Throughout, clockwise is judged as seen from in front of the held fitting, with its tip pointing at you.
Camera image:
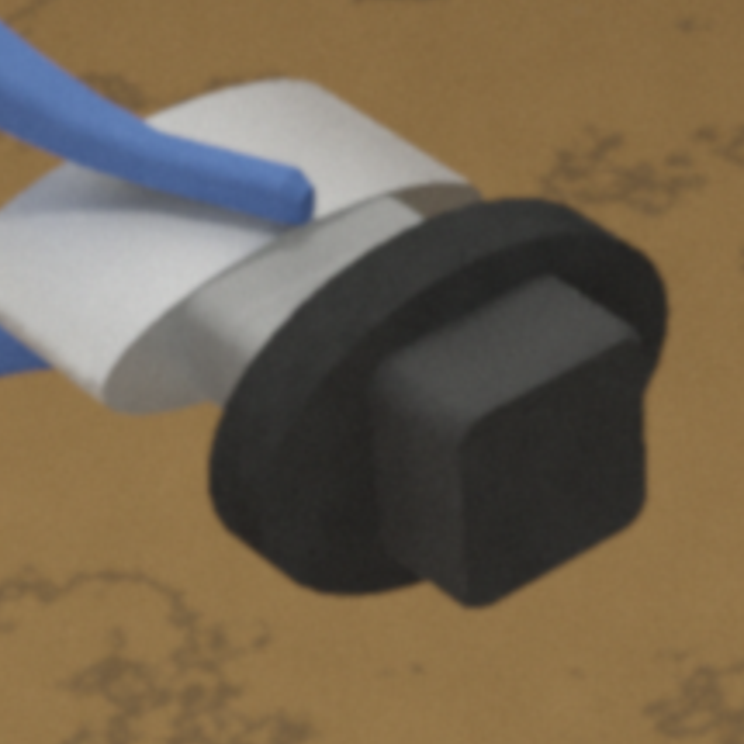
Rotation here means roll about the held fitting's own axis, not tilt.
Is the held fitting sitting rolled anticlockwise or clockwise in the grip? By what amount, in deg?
anticlockwise, 6 deg

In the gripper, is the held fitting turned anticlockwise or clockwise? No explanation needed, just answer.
anticlockwise
